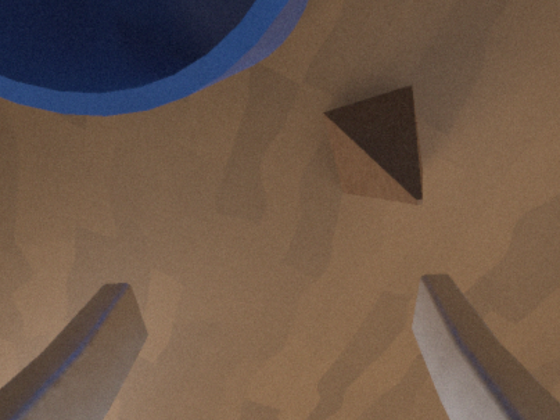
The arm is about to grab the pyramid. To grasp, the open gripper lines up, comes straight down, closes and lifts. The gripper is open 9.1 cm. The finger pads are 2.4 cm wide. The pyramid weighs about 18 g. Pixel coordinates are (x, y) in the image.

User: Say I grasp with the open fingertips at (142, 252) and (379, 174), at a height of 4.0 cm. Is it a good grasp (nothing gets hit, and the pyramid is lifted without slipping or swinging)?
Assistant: No
